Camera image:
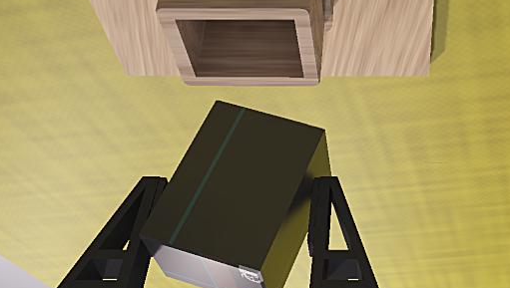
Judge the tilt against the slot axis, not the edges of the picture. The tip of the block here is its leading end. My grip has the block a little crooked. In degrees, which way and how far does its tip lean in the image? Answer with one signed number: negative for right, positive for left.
-17°

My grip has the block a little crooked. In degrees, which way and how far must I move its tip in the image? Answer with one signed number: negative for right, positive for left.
17°

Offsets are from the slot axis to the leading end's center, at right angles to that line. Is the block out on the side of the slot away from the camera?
Yes

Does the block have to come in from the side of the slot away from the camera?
Yes

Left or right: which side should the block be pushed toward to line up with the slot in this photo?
left

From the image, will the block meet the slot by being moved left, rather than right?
Yes
